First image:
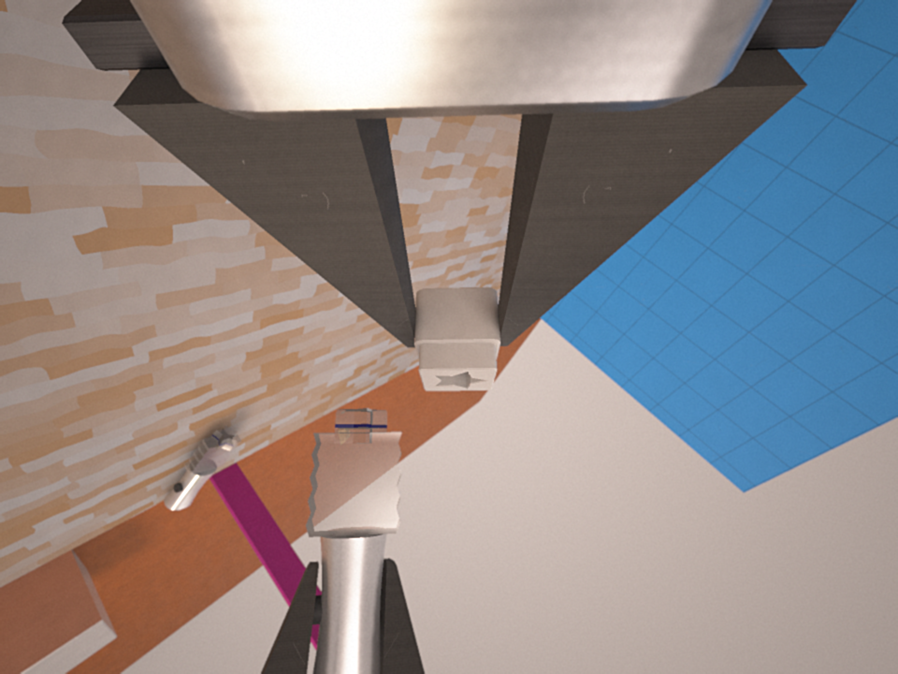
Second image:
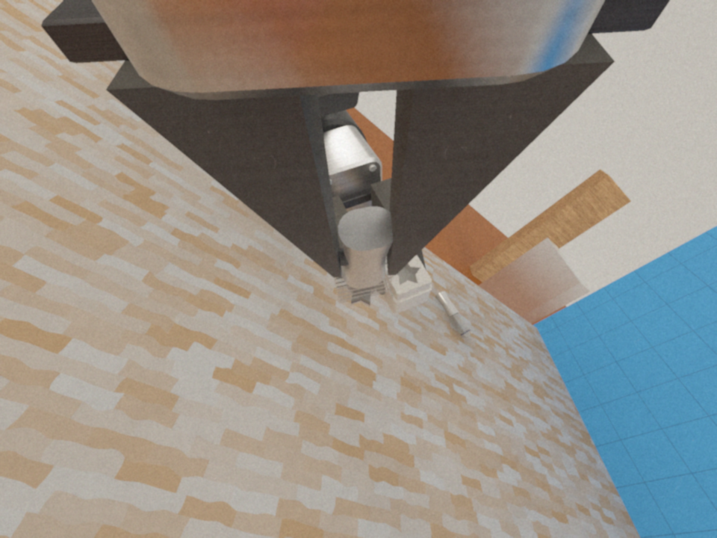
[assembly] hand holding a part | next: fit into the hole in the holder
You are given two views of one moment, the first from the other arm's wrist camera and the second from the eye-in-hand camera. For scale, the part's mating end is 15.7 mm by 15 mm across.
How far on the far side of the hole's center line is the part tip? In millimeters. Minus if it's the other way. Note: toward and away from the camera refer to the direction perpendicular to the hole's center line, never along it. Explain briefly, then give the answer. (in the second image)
The second image: tip at x=361, y=294, hole at x=406, y=272
The first image: tip at x=360, y=410, hole at x=457, y=381
Let g be the gap along the axis, d the offset away from the second image's camera, and s the offset to the right in the second image
s ≈ -24.1 mm
In the second image it looks -16.2 mm out along the axis: 0.49 g + 0.86 d + 0.12 s = -16.2
In the first image it looks 8.6 mm out along the axis: 0.95 g - 0.26 d + 0.15 s = 8.6
Solving: g = 7.5 mm, d = -19.7 mm
=> -19.7

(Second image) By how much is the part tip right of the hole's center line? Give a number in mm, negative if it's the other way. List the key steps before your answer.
Tip at x=361, y=294, hole at x=406, y=272
Gap along the axis ≈ 7.4 mm
Pushed straight in, it lands at x=361, y=300
Its miss has a component of 42.7 px left
Scale that way ≈ 1.77 px/mm
Offset = 42.7 / 1.77 = 24.1 mm
=> -24.1

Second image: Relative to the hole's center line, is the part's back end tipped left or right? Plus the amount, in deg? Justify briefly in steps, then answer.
Tip at x=361, y=294
50 mm back along its center line: x=365, y=256
If it were straight, that would be at x=357, y=240
The difference has a component of 9.6 px right
At about 2.59 px/mm, that's 9.6 / 2.59 = 3.7 mm
Its back end leans asin(3.7 / 50) = 4° that way, so its tip points left
=> right, 4 deg

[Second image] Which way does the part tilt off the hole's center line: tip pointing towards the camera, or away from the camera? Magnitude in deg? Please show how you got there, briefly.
Tip at x=361, y=294
50 mm back along its center line: x=365, y=256
If it were straight, that would be at x=357, y=240
The difference has a component of 13.8 px towards the camera
At about 2.19 px/mm, that's 13.8 / 2.19 = 6.3 mm
Its back end leans asin(6.3 / 50) = 7° that way, so its tip points away from the camera
=> away, 7 deg

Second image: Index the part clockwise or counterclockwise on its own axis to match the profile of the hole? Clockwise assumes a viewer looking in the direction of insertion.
counterclockwise

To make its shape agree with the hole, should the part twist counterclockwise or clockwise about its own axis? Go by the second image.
counterclockwise
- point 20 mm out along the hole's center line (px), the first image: x=459, y=448
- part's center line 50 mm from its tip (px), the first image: x=351, y=593
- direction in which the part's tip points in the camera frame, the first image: [-0.01, -0.96, 0.27]
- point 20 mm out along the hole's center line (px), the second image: x=410, y=254
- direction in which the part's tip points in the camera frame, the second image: [-0.02, 0.37, 0.93]
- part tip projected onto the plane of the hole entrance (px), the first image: x=362, y=387

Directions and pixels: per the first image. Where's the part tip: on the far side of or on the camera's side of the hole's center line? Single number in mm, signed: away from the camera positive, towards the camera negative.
9.3

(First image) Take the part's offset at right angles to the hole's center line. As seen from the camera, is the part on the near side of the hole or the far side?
far
